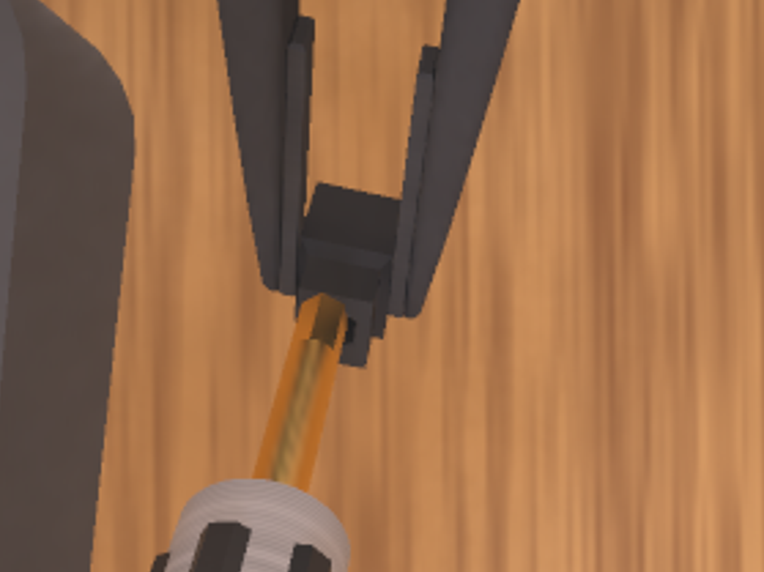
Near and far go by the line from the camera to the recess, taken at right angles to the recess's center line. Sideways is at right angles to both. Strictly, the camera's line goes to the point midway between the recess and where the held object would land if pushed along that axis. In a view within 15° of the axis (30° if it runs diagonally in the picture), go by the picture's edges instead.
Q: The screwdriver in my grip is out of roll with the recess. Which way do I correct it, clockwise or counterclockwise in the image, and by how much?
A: Clockwise, by 10.8°.

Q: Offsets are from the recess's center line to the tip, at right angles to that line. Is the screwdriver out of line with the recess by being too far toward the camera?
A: Yes

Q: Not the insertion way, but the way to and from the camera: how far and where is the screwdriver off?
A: 9.2 mm too close to the camera
